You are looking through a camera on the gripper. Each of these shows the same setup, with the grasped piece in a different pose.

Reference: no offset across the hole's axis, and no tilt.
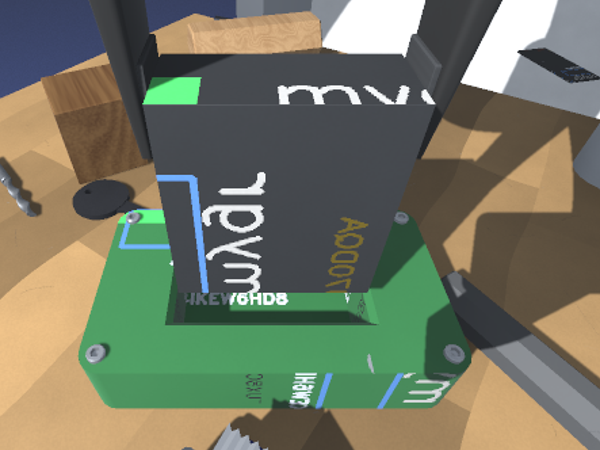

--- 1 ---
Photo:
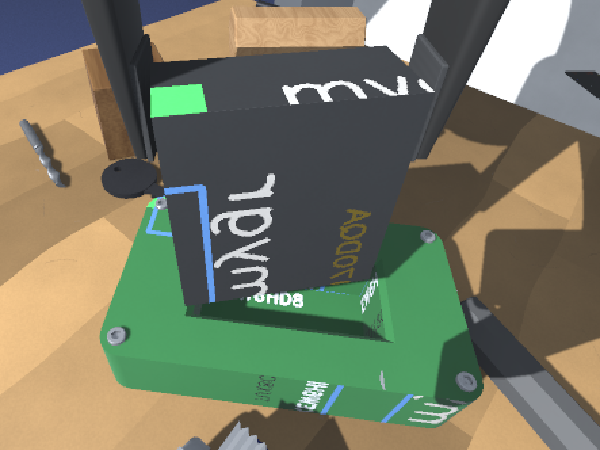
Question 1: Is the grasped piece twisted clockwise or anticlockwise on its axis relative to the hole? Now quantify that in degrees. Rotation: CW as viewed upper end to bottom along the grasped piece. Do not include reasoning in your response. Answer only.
Anticlockwise, 16°

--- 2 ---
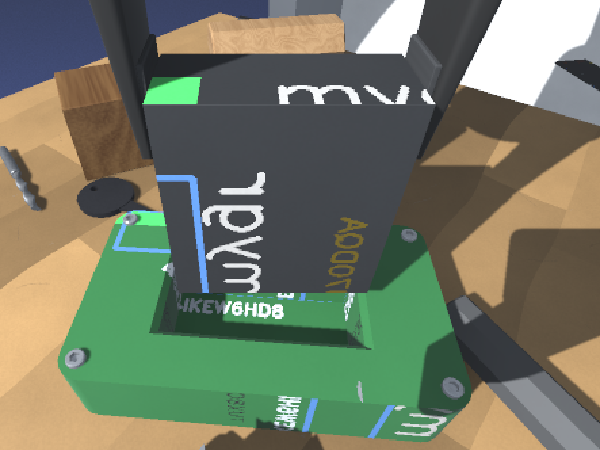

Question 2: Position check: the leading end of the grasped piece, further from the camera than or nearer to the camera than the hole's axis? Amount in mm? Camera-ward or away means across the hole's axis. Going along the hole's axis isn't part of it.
Further, 6.7 mm

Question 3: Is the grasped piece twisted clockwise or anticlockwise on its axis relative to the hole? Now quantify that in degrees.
Anticlockwise, 5°

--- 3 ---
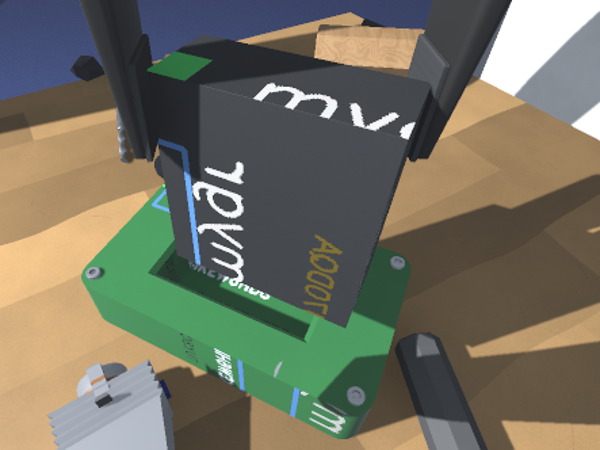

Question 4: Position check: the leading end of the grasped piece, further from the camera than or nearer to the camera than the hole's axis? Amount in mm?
Nearer, 13.6 mm

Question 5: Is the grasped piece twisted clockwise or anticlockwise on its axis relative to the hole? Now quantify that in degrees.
Clockwise, 1°
